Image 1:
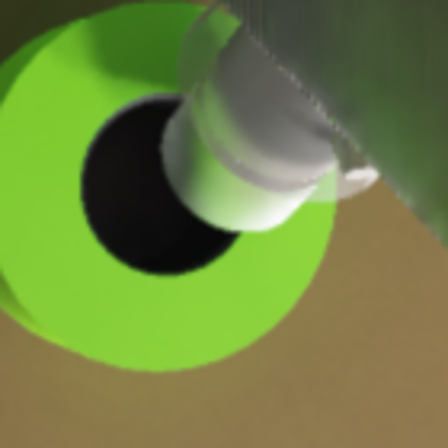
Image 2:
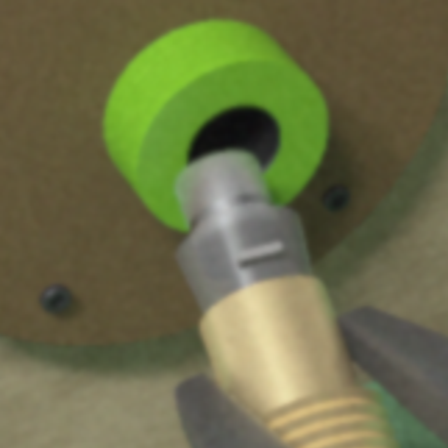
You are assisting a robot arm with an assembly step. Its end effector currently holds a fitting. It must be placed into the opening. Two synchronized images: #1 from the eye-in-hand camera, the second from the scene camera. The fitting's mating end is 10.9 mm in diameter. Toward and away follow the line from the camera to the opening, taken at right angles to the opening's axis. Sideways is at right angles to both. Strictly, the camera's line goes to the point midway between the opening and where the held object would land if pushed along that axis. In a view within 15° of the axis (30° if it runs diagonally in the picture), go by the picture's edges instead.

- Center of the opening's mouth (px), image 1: (170, 184)
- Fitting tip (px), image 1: (231, 165)
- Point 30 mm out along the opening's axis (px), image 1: (353, 189)
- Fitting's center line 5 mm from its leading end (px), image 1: (259, 131)
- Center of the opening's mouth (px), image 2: (234, 148)
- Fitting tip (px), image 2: (215, 172)
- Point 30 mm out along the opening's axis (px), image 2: (334, 267)
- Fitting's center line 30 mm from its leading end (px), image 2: (286, 373)
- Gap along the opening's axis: 2.6 mm
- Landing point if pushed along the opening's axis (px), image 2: (207, 162)
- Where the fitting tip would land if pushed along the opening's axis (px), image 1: (218, 165)
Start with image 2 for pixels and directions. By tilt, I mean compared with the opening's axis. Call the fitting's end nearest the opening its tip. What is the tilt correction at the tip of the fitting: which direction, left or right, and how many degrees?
Left, 18°
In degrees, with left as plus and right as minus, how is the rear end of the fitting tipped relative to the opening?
+18°
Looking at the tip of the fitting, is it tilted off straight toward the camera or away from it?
Toward
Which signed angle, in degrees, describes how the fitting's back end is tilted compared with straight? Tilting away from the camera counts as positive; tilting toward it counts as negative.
+23°
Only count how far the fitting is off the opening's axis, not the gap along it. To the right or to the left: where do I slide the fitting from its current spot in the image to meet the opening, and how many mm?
To the right, 3.8 mm
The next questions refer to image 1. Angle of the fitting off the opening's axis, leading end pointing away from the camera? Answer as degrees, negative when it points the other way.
-4
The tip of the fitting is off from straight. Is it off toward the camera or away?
toward
